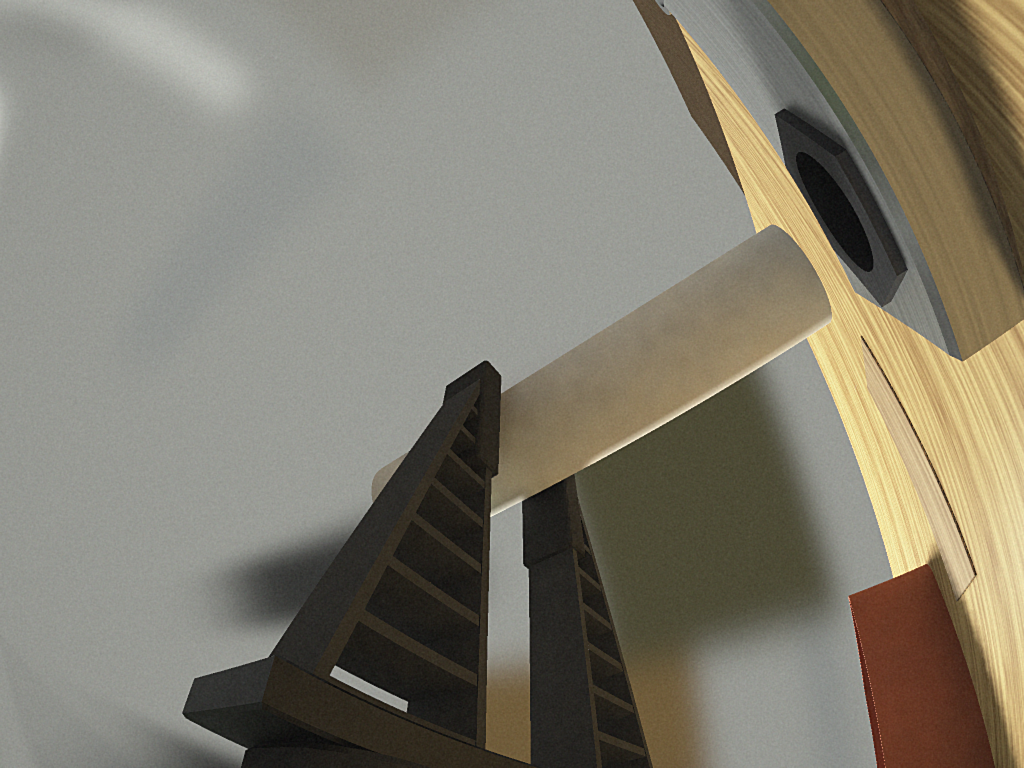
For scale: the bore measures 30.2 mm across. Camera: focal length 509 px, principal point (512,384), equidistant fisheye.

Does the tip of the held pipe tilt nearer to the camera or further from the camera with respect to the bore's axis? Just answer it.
further
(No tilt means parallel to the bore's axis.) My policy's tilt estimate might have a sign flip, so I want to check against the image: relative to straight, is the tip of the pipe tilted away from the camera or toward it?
The tip is tilted away from the camera.
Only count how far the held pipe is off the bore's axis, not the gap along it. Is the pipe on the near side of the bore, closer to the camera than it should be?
No
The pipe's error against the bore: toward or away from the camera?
Away
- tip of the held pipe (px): (799,274)
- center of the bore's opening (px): (834,211)
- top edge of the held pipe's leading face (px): (769,225)
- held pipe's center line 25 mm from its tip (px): (718,325)
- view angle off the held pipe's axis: 75°
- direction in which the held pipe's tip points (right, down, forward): [0.80, -0.50, -0.32]
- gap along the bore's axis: 12.7 mm
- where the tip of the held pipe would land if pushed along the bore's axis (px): (840,249)
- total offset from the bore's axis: 17.4 mm
